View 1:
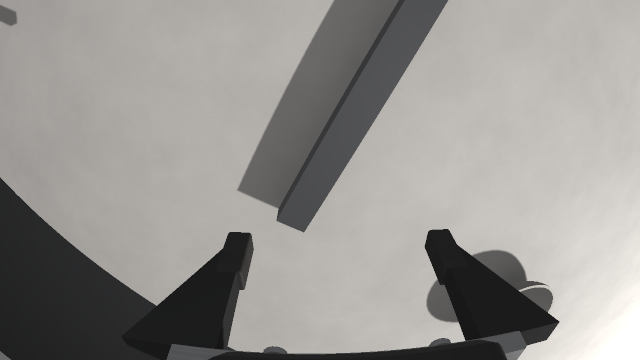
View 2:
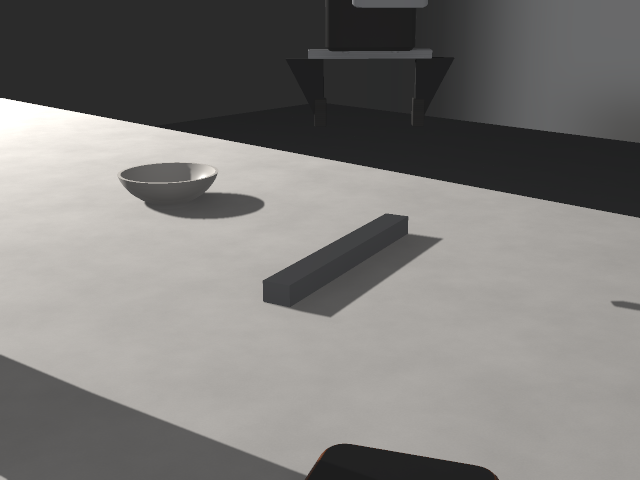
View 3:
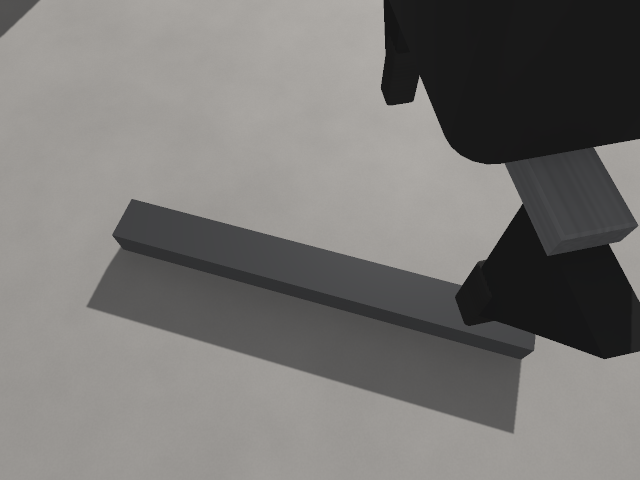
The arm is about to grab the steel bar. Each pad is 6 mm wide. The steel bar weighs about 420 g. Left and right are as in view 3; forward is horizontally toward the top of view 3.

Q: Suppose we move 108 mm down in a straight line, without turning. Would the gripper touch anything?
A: Yes.
